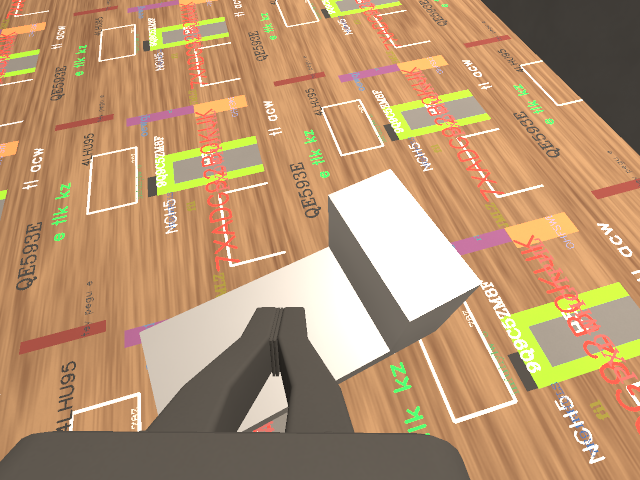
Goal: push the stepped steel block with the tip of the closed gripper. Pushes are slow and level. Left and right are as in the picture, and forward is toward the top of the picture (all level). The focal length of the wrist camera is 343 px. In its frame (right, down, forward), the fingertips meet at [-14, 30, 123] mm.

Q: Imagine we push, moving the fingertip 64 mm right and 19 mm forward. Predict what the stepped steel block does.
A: It slides, and turns counterclockwise by about 15° (seen from above).

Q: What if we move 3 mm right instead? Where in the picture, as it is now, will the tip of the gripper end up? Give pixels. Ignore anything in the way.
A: [289, 324]

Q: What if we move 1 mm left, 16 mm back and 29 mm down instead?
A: [285, 383]

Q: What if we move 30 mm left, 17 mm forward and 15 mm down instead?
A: [216, 295]
